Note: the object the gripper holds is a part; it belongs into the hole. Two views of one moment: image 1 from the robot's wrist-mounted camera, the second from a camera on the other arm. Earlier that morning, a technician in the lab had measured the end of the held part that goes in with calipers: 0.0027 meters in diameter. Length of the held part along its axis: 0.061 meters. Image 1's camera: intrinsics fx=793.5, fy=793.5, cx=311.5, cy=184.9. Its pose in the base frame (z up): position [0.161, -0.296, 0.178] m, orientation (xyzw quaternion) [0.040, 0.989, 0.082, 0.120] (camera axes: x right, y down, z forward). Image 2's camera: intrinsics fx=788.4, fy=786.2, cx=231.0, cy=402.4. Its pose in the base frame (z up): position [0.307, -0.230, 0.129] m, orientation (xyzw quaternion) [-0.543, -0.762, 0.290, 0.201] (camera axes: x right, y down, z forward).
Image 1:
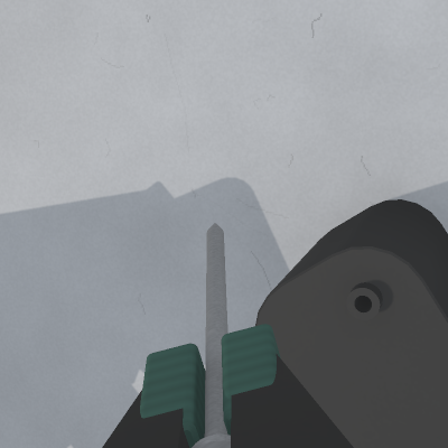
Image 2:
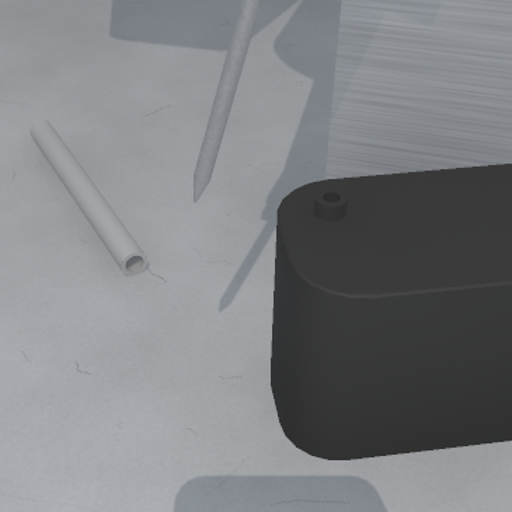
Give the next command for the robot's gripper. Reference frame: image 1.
Tilt the part's rear end 20° to the left and 9° toward the top of the picture, pivoting on its tip. Move the part 23.5 mm to the right and 15.1 mm toward the bottom of the picture. Then guide it straight in.
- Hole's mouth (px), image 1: x=363, y=304
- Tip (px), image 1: x=215, y=224
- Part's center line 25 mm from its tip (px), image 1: x=216, y=293
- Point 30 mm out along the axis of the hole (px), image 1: x=326, y=372
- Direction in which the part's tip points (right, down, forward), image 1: [-0.12, -0.33, 0.94]
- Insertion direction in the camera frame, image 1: [0.23, -0.17, 0.96]
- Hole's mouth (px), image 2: x=331, y=197
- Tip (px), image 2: x=195, y=202
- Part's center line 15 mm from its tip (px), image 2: x=221, y=108
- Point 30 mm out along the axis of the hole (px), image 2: x=348, y=27
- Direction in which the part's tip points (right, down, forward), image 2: [-0.29, 0.79, 0.54]
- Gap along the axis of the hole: 9.3 mm
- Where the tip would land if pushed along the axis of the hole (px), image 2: x=197, y=249
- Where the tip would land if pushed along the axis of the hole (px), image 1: x=233, y=212
